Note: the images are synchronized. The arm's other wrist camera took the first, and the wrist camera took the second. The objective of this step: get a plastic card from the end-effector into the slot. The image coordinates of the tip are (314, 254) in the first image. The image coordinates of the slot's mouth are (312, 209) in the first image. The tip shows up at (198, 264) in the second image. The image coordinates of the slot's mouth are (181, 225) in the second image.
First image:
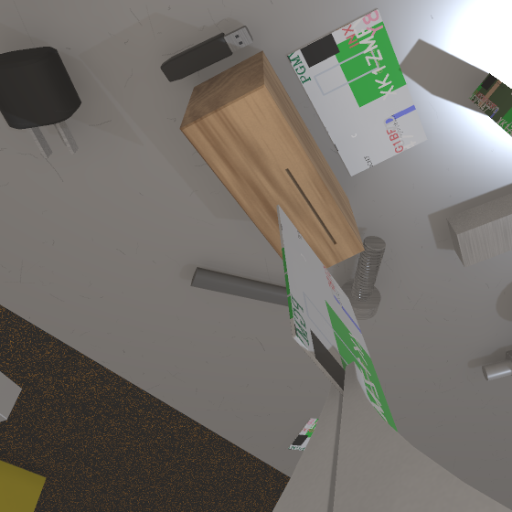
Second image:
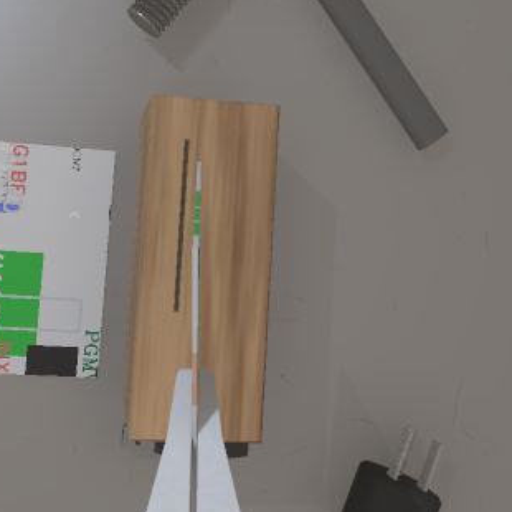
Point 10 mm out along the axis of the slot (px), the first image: (314, 220)
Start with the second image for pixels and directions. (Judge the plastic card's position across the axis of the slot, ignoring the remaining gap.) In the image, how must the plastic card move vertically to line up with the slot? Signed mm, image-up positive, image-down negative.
+9.3 mm
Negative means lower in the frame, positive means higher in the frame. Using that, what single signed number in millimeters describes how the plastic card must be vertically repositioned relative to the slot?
+9.3 mm
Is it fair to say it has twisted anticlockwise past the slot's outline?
Yes
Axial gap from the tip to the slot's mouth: 45.8 mm
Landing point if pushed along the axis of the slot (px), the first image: (304, 195)
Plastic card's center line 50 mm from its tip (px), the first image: (333, 323)
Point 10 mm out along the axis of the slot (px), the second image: (185, 225)
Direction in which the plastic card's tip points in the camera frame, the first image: [-0.21, -0.32, 0.93]
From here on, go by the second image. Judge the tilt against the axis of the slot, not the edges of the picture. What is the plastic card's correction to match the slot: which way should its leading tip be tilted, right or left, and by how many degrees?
Left, 8 degrees
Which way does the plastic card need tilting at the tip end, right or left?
Left
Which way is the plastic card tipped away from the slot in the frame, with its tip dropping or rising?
rising
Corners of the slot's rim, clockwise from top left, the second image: (184, 142), (189, 143), (178, 308), (174, 308)
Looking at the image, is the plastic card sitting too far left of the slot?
Yes
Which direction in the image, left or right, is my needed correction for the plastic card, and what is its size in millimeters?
Right, 0.9 mm
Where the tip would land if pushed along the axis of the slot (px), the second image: (178, 254)
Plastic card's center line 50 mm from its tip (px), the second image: (196, 334)
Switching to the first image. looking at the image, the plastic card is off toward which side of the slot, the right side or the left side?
the left side
